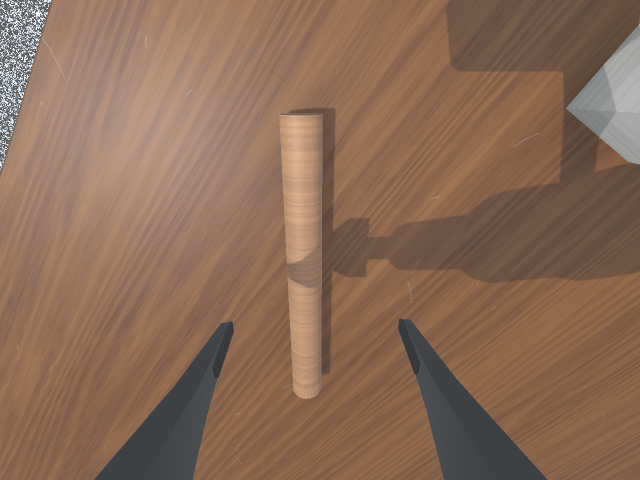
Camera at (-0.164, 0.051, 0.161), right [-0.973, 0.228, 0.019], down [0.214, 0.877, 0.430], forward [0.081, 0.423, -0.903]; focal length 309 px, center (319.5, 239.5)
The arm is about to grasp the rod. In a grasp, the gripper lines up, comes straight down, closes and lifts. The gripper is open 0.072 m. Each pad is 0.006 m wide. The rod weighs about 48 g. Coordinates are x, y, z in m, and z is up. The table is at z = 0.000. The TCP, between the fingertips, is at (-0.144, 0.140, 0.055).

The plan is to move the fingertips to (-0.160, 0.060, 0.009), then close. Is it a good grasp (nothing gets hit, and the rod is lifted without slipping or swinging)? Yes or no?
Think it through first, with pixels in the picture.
Open fingertips: (229, 116) and (387, 115)
Their height above the table: 0.009 m
Way in: clear.
The fingers overlap it by 0.010 m from their tips.
Width at the pads: 0.019 m
Once gripped, the pads press on it head-on.
Weight: about 48 g
Center of mass: (304, 279), 0.087 m horizontally from the middle of where it's gripped
The pads can hold that.
Answer: Yes
